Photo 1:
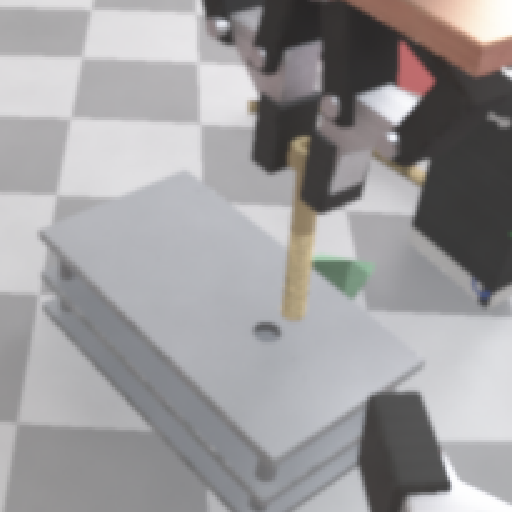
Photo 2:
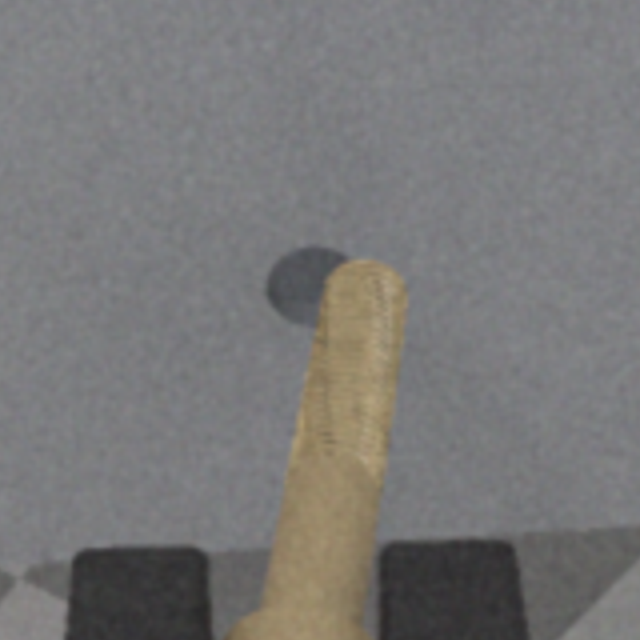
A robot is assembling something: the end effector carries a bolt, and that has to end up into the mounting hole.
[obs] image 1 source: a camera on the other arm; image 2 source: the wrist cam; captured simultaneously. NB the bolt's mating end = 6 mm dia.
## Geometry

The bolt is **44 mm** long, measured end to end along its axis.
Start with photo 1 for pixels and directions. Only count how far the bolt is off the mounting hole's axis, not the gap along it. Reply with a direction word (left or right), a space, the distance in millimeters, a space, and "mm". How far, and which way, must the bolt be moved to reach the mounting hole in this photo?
left 5.2 mm
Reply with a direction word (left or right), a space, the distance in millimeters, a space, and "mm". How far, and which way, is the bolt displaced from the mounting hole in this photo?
right 5.2 mm
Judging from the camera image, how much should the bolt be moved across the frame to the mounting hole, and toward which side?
5.2 mm toward the left
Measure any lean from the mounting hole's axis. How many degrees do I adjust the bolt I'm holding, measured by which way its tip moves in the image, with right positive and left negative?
-4°
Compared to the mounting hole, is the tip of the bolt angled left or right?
Right.
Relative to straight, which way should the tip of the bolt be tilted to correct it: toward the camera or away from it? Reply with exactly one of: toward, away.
away
